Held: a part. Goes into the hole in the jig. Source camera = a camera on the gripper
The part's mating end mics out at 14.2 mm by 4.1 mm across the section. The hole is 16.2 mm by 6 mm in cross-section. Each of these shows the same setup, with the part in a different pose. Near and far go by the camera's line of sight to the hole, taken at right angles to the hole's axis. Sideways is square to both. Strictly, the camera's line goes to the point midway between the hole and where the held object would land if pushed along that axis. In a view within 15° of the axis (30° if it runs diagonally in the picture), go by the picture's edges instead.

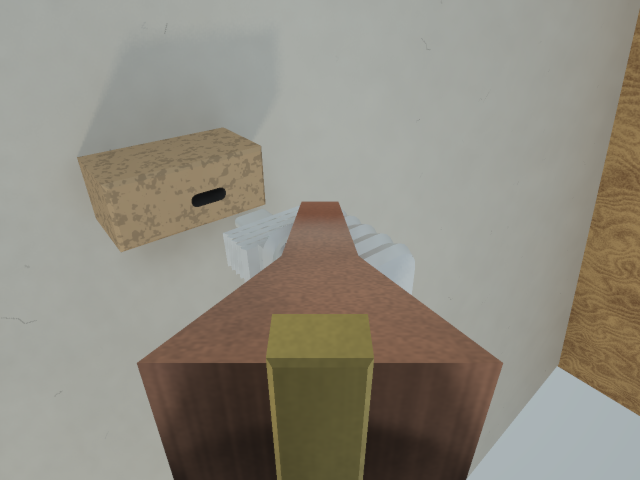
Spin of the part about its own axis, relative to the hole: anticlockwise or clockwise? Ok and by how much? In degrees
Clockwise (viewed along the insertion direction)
1° anticlockwise
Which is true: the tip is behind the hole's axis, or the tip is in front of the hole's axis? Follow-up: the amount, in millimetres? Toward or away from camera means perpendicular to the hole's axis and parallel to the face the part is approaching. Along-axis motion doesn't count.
1.5 mm behind
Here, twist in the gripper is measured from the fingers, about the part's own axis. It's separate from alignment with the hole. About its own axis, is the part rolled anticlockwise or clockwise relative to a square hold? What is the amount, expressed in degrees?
1° anticlockwise
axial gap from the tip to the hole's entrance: 28.8 mm

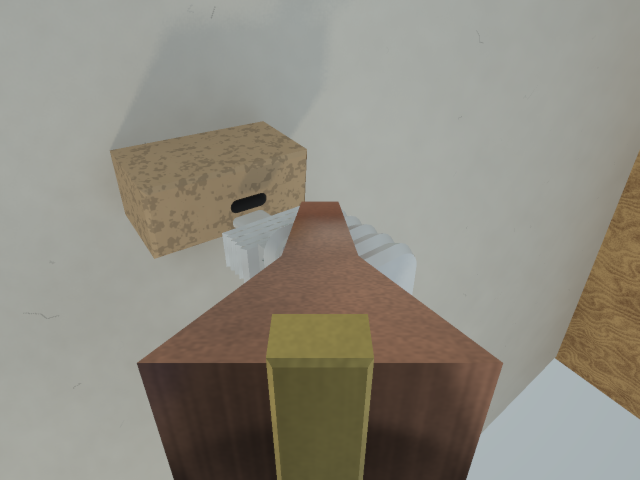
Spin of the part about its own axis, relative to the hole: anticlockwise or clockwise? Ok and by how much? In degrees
0°
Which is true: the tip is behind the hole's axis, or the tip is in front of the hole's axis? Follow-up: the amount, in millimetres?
1.1 mm in front
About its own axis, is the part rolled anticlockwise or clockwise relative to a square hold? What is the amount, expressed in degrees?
0°
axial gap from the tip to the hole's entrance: 7.2 mm

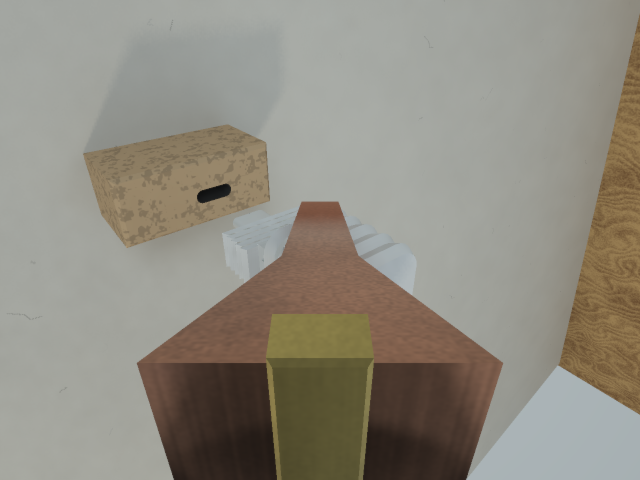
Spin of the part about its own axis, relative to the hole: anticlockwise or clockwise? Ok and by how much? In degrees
0°
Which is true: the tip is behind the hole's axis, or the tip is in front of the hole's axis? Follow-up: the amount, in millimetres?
0.0 mm
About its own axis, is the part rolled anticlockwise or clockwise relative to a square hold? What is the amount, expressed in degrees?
0°
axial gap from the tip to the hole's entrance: 28.8 mm

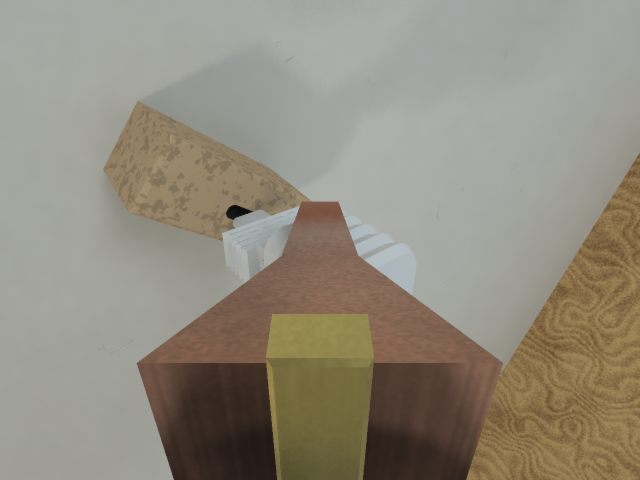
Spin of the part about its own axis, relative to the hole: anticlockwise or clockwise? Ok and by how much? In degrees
36° anticlockwise
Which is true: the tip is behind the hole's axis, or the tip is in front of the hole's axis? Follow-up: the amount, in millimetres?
1.7 mm behind
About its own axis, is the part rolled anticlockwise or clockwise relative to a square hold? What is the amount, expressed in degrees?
0°
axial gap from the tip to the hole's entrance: 0.7 mm

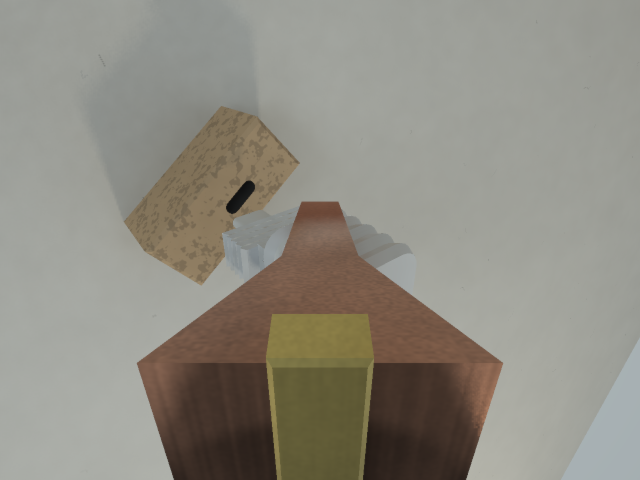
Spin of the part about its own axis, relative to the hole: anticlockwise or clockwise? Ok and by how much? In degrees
38° clockwise
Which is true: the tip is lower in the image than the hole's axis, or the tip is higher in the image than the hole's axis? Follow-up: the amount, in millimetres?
3.8 mm lower
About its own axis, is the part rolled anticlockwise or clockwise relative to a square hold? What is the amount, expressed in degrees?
0°
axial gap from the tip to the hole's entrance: 13.9 mm

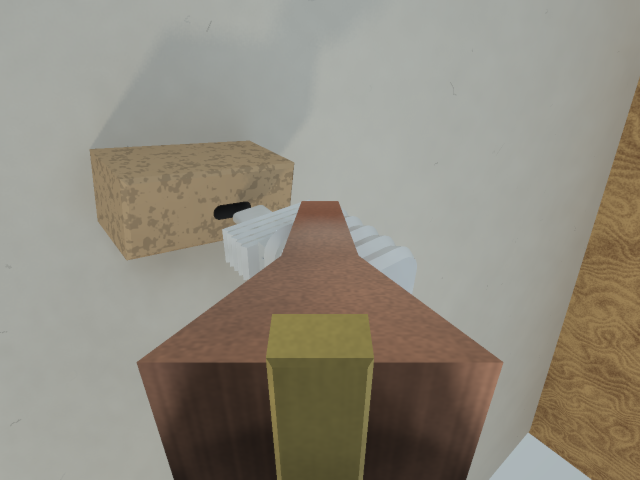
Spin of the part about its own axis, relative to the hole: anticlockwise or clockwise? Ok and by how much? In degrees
9° anticlockwise
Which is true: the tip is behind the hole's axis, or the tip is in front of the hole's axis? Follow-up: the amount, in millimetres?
3.4 mm behind
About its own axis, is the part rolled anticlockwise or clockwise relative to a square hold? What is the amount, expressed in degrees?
0°
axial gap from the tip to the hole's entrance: 4.3 mm
